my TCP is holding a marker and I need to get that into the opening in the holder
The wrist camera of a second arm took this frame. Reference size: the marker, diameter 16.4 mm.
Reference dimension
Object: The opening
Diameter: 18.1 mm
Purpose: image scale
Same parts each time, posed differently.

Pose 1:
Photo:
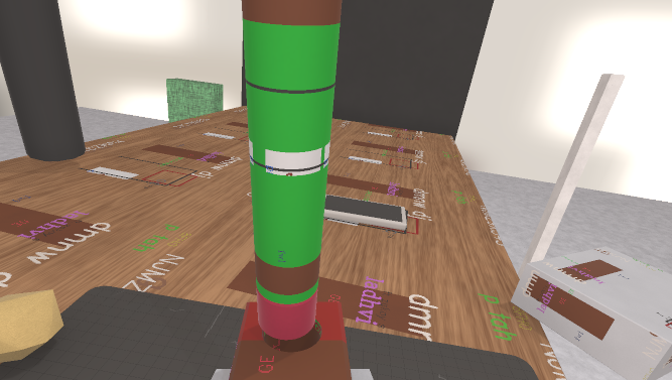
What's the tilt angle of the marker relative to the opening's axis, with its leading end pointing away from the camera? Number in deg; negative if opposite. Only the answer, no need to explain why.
10
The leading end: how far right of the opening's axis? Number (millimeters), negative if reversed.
-1.4
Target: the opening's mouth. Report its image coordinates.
(291, 330)
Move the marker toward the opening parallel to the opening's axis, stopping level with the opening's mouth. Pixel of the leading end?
(287, 335)

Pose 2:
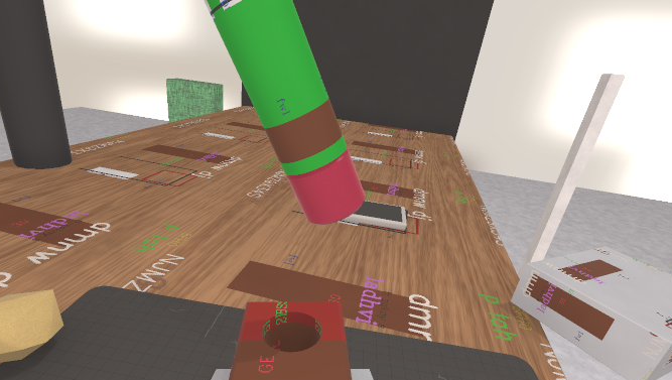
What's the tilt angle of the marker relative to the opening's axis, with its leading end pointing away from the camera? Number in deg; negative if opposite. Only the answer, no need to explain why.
2
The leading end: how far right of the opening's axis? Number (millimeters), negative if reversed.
12.2
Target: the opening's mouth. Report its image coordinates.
(291, 330)
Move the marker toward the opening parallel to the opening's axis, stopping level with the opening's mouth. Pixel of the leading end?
(332, 323)

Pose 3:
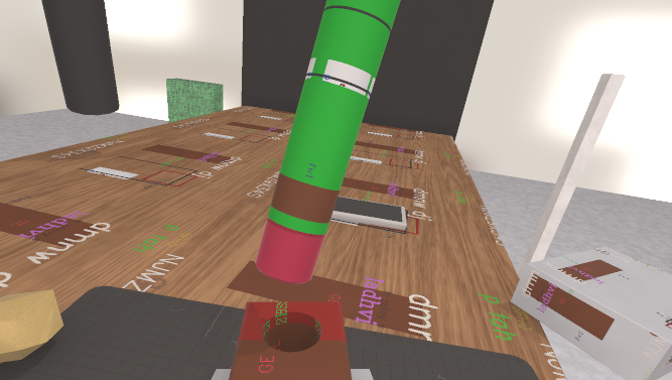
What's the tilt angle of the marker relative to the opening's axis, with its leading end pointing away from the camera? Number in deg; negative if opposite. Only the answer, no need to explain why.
-10
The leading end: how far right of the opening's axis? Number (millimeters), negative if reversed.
-2.2
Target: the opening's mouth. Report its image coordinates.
(291, 330)
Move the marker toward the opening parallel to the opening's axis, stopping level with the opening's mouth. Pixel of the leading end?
(284, 327)

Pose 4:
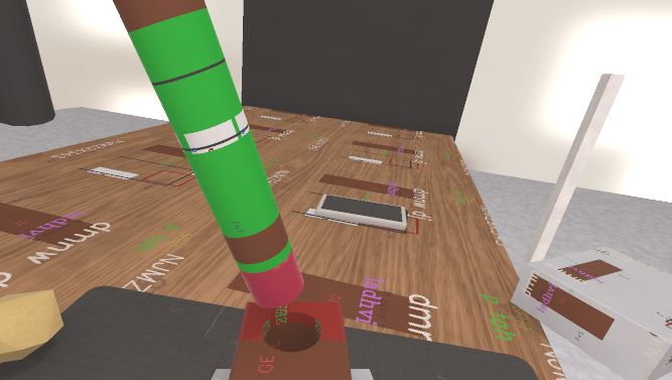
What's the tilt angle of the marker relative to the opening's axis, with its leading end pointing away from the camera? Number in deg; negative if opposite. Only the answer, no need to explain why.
6
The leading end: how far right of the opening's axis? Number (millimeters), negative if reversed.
-3.5
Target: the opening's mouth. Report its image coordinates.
(291, 330)
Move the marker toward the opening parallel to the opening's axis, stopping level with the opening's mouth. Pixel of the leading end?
(280, 313)

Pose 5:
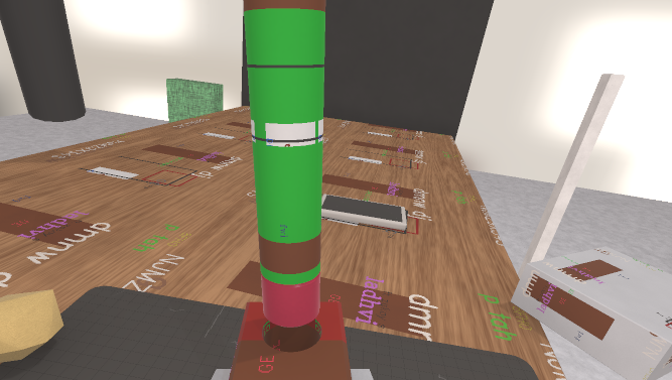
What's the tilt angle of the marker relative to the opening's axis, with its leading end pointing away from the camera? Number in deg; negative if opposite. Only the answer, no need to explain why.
0
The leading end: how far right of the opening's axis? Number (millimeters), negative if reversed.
0.0
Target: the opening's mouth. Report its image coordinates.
(291, 330)
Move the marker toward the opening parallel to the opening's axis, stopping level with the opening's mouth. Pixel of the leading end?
(291, 330)

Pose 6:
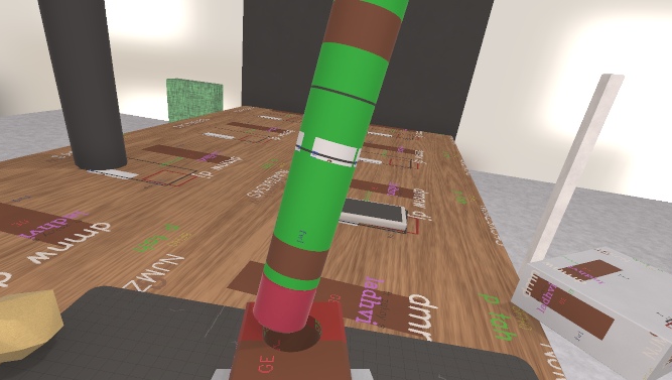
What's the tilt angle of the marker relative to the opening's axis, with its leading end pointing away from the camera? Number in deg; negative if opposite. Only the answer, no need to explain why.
-6
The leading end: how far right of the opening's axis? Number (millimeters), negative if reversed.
-3.8
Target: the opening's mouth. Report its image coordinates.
(291, 330)
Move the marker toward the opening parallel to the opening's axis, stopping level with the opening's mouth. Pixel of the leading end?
(279, 325)

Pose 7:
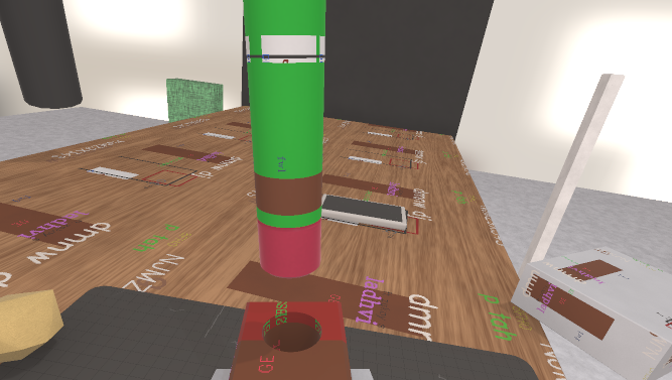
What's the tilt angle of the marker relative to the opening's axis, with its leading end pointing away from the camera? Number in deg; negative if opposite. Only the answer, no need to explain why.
0
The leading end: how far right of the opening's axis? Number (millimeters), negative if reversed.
0.0
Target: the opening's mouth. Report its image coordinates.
(291, 330)
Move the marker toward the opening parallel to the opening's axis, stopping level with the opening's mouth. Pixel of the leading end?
(291, 330)

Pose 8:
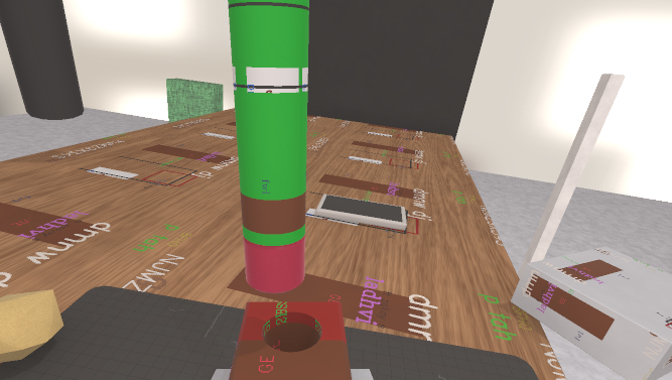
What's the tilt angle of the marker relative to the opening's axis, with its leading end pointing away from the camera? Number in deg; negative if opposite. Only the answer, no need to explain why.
0
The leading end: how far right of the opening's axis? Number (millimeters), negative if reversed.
-4.3
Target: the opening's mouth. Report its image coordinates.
(291, 330)
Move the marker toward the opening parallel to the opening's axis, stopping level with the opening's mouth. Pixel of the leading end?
(277, 327)
